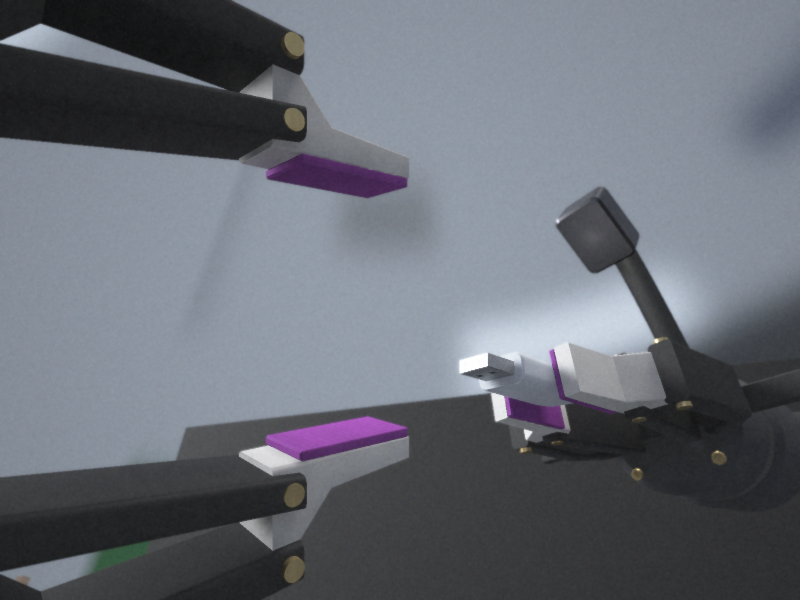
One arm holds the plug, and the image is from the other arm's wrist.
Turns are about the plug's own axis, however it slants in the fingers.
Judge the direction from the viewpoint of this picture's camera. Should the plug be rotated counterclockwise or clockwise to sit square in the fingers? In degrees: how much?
Counterclockwise, 8.8°
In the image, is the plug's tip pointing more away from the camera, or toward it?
Toward
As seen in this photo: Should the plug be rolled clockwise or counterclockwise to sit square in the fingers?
Counterclockwise
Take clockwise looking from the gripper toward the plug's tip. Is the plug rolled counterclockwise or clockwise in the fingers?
Counterclockwise
